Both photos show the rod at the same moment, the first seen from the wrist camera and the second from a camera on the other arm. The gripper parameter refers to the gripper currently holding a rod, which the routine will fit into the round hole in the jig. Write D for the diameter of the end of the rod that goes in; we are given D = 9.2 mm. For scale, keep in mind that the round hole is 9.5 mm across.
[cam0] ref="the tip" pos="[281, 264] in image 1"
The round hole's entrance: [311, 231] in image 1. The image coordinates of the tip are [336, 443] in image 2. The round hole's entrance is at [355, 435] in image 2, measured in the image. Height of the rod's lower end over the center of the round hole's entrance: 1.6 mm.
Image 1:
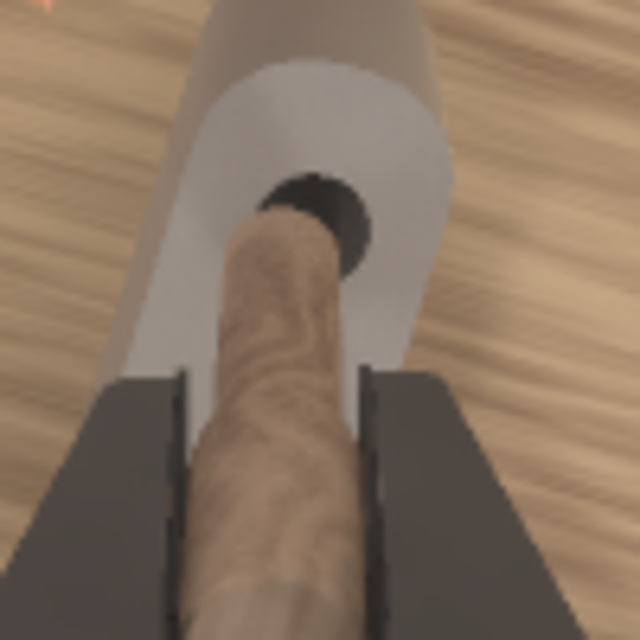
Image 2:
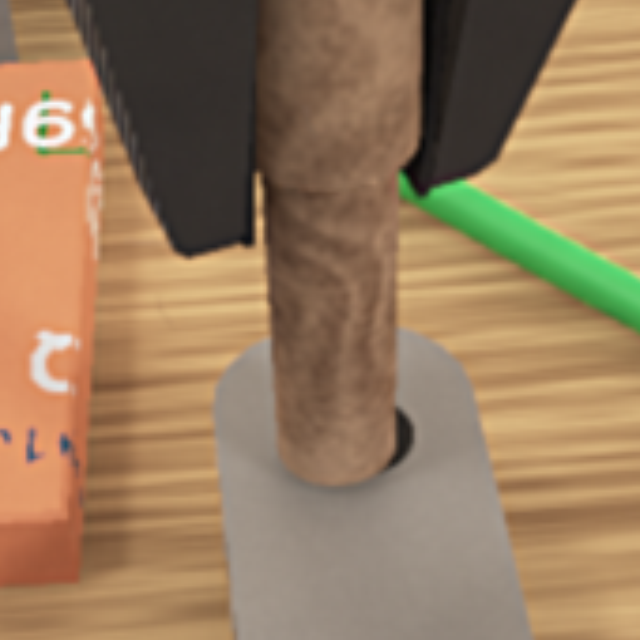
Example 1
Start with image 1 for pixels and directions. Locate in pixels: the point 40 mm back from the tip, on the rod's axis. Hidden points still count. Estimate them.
[273, 598]

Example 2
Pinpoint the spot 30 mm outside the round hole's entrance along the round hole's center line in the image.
[318, 454]

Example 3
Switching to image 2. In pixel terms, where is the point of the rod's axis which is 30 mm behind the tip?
[327, 91]

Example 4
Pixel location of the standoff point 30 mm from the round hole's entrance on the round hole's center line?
[356, 86]

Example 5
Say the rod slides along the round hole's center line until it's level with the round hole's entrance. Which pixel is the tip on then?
[336, 458]

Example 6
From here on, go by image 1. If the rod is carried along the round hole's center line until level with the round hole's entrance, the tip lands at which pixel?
[281, 254]

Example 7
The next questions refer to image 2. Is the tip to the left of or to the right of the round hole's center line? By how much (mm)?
Left, 1.5 mm

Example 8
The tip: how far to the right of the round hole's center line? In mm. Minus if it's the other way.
-1.5

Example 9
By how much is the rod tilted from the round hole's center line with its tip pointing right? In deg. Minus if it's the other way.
+1

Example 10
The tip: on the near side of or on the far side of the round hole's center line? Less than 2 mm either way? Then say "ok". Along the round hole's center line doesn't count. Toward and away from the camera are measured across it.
Near side
